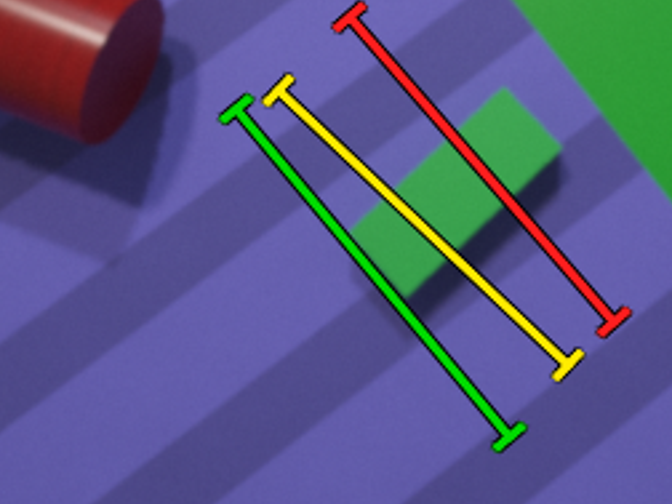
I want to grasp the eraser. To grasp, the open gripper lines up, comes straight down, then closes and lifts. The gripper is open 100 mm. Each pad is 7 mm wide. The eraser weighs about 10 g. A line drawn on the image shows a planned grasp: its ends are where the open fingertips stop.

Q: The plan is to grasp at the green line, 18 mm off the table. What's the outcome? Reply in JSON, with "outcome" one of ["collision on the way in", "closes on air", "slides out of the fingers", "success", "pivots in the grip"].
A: {"outcome": "closes on air"}
